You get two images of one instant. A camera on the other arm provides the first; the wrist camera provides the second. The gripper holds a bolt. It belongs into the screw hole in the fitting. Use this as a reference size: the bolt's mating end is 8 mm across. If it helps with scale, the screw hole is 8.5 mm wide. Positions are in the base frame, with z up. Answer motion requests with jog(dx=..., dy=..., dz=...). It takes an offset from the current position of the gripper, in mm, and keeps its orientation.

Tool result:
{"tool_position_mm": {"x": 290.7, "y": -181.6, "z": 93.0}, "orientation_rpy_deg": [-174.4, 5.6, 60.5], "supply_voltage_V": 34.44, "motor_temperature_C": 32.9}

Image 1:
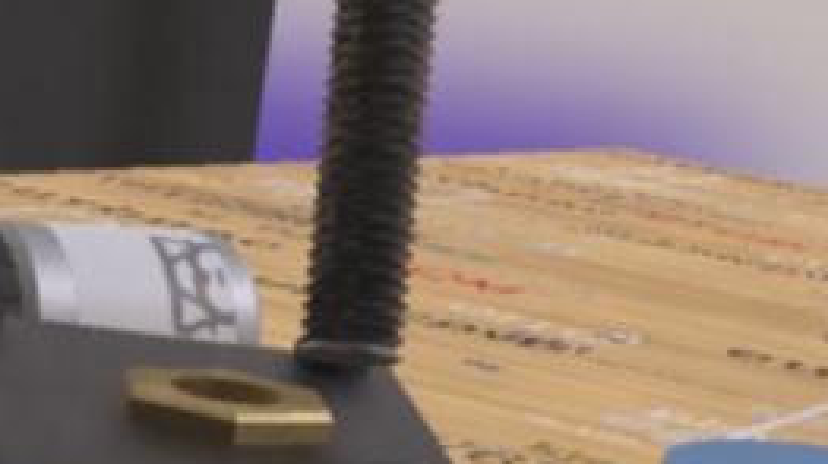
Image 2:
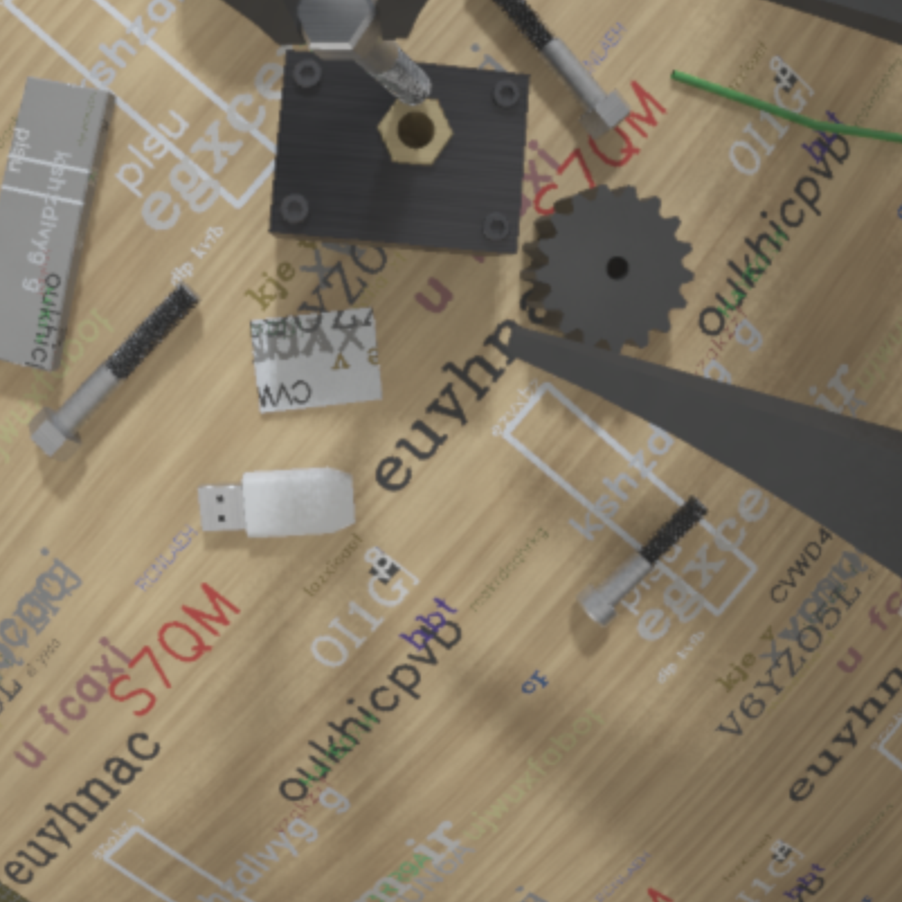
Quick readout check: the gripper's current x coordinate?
290.7
